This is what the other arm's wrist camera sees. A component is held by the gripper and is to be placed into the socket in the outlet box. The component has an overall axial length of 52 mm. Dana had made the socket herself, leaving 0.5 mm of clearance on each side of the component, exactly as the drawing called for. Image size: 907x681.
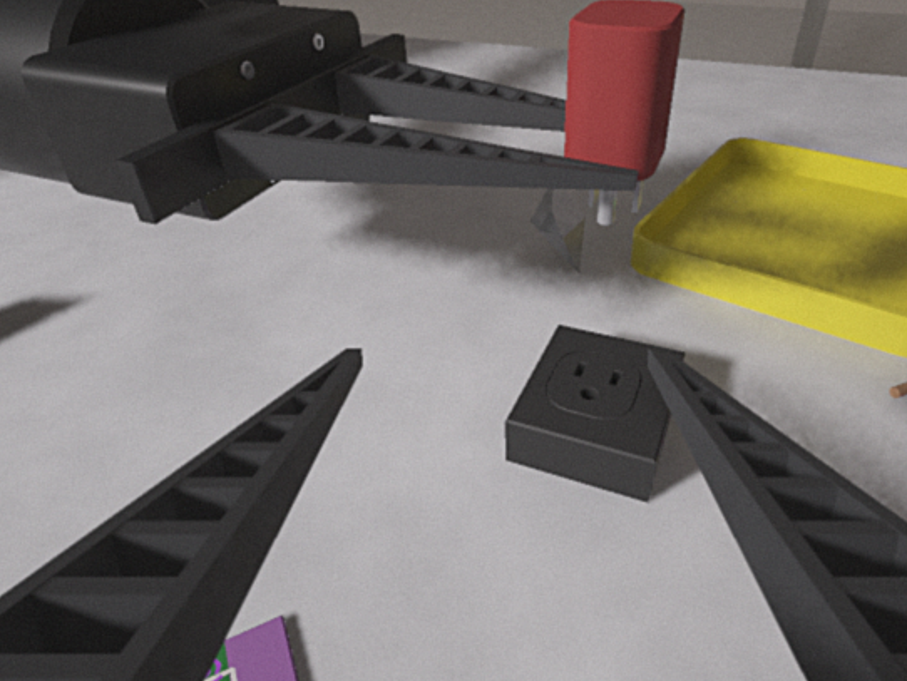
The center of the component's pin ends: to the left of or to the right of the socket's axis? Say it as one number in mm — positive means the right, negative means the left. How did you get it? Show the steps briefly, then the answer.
Tip at (610, 213), socket at (593, 382)
Gap along the axis ≈ 64.2 mm
Pushed straight in, it lands at (595, 381)
Its miss has a component of 1.0 px to the right
Scale that way ≈ 2.93 px/mm
Offset = 1.0 / 2.93 = 0.3 mm
=> 0.3
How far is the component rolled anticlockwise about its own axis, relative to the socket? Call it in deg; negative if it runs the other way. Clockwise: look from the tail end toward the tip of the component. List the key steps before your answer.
Across its tip, its midline runs from (586, 209) to (635, 216)
Matched to the socket, that would run from (586, 209) to (635, 217)
So it's rolled about 1° anticlockwise
=> 1
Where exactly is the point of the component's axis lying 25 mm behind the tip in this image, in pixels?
(618, 126)
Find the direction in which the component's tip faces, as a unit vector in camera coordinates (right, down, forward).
[0.02, 0.80, 0.60]
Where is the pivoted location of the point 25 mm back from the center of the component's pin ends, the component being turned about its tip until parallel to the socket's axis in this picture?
(618, 126)
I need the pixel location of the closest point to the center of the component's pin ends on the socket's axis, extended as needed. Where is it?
(609, 214)
